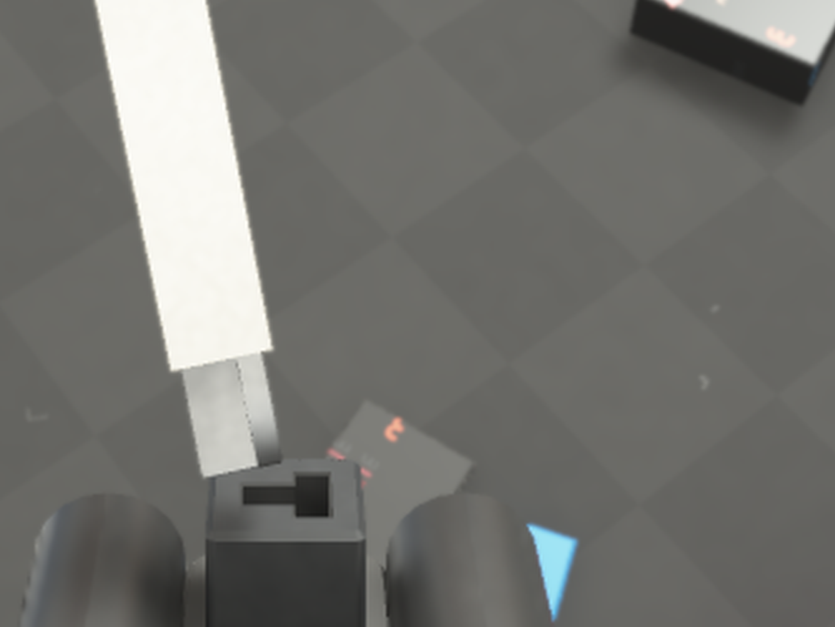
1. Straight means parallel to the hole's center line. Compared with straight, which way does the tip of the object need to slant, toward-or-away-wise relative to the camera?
Away from the camera
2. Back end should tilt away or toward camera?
toward
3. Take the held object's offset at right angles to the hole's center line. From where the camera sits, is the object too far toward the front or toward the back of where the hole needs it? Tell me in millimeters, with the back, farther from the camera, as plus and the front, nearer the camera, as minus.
-3.5 mm
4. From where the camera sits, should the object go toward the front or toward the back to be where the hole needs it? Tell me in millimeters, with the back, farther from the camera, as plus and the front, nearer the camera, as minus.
+3.5 mm
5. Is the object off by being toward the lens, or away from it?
Toward the lens, 3.5 mm.
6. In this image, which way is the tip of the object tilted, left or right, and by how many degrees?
Right, 11 degrees
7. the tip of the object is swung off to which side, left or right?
right
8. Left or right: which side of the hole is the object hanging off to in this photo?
left
